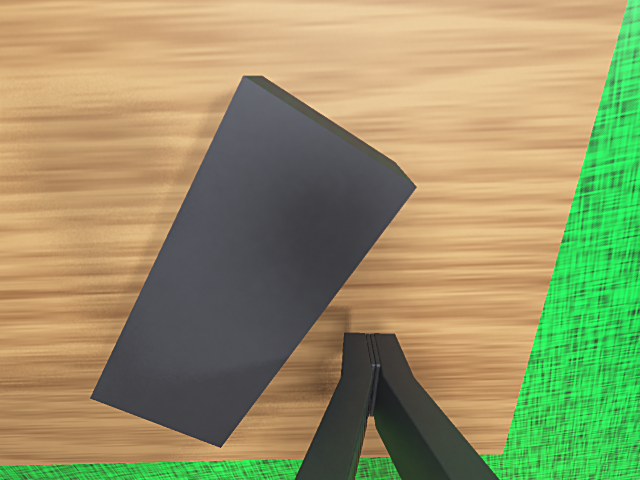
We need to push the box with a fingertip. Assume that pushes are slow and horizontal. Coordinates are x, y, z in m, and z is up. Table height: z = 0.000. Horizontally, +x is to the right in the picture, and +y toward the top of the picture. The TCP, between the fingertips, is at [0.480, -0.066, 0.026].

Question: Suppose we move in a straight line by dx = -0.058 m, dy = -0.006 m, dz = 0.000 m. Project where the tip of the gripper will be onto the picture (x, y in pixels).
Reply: [211, 371]

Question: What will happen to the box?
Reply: It slides, and turns clockwise by about 25° (seen from above).

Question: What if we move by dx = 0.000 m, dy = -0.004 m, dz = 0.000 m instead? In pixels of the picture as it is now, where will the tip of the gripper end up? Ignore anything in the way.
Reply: [366, 367]

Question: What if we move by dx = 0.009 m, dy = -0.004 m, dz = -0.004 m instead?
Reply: [389, 360]
